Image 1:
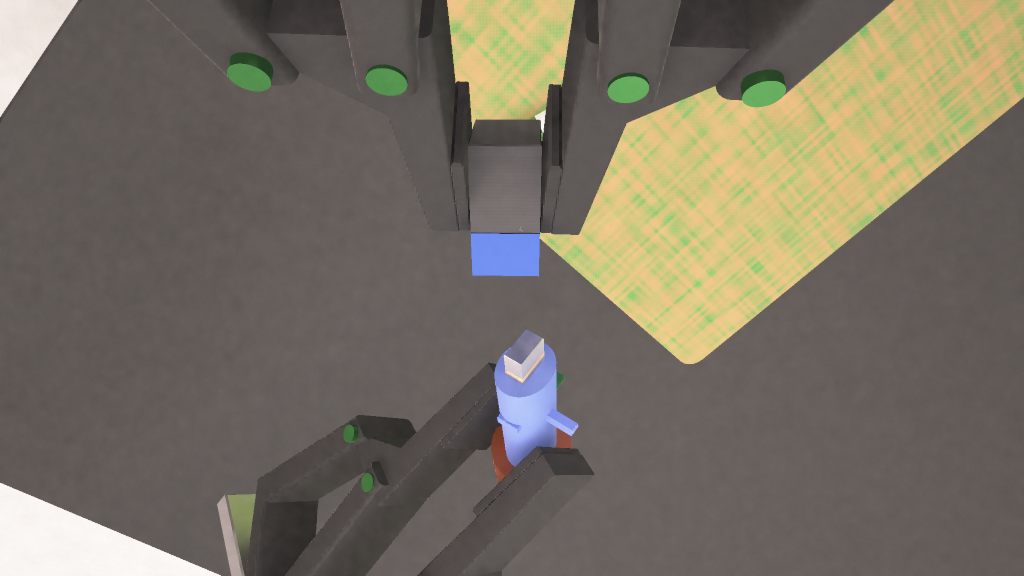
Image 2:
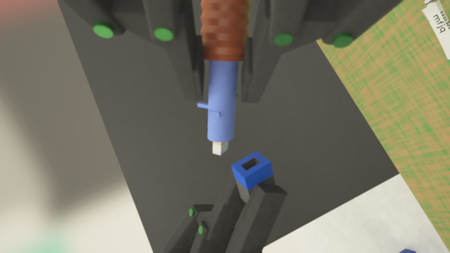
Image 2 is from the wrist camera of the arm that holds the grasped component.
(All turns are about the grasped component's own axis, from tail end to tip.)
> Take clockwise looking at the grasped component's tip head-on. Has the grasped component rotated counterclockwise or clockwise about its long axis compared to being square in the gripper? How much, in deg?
Counterclockwise, 27 degrees
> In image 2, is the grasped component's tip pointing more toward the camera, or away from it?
Away
